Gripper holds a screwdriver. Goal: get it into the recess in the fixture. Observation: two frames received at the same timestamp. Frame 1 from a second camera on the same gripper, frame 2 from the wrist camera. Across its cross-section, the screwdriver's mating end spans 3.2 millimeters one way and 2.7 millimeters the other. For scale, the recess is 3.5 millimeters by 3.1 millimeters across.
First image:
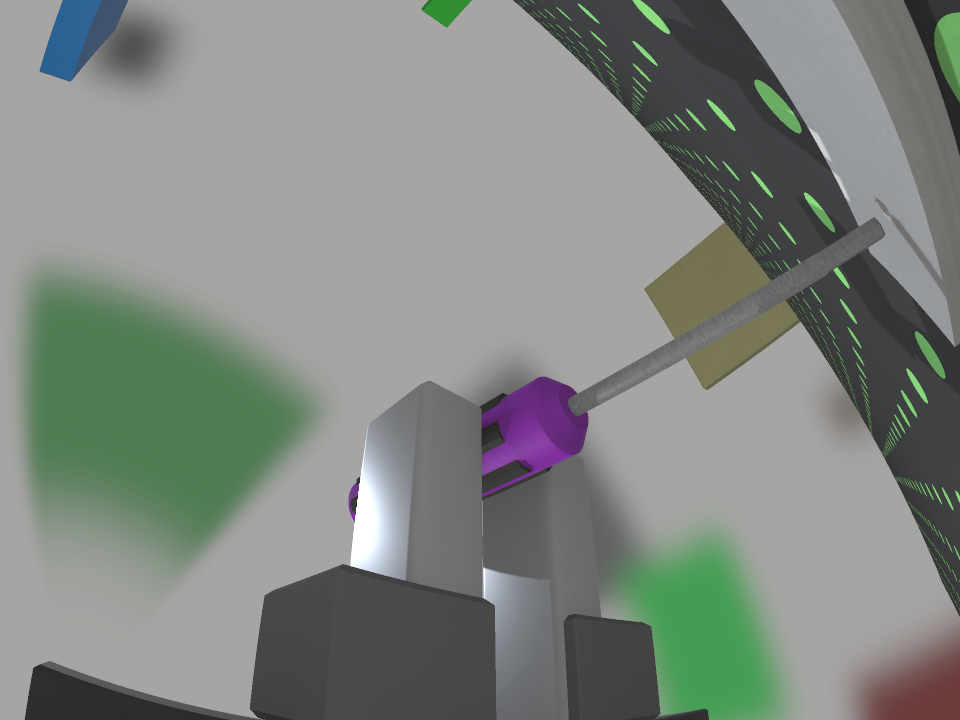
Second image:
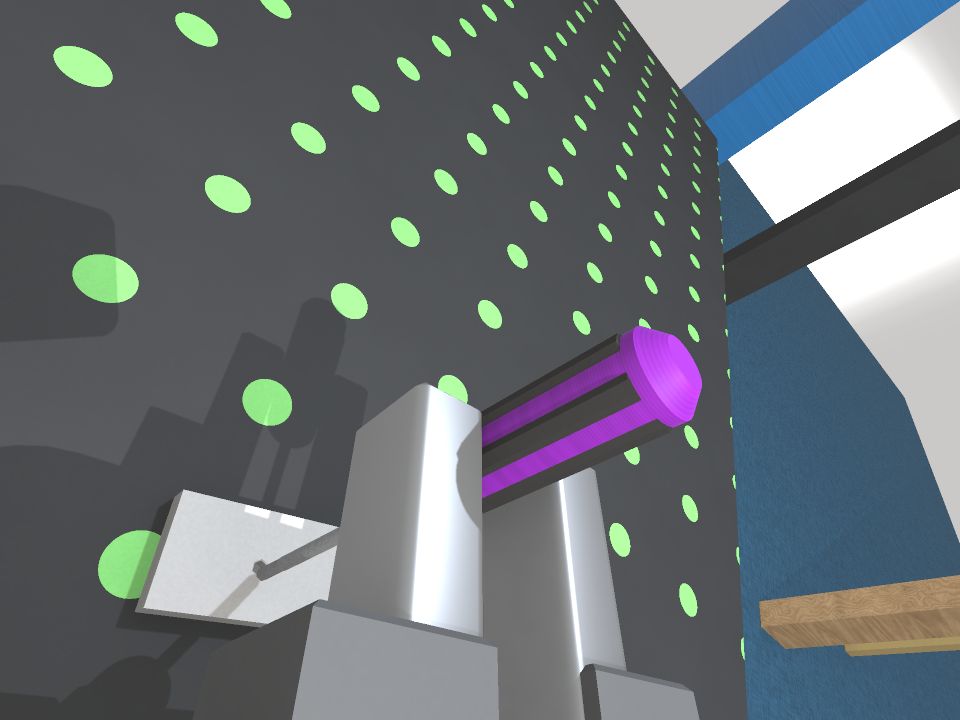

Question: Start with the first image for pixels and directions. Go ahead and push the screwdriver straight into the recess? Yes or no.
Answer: No. Tilt the screwdriver's tail end 7° down in the image, pivoting on its tip. Roll it 3° counterclockwise, as seen from its tail end. Shift the screwdriver 0.1 cm up in the image and 0.1 cm away from the camera. Then slide it straight in.
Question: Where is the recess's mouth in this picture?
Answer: (883, 209)
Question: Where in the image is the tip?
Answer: (879, 226)
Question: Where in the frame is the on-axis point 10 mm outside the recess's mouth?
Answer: (832, 252)
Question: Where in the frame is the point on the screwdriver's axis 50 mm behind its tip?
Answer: (588, 399)
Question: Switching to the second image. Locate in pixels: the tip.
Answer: (262, 574)
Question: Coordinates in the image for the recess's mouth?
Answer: (260, 567)
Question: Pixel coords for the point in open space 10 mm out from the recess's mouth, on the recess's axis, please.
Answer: (277, 560)
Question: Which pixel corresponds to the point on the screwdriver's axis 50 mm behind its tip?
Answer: (393, 508)
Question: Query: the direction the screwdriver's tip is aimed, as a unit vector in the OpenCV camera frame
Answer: [-0.70, 0.46, 0.54]
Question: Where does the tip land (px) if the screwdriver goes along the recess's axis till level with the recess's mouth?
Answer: (258, 576)
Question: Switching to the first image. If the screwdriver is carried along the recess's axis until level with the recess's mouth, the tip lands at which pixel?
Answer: (891, 216)
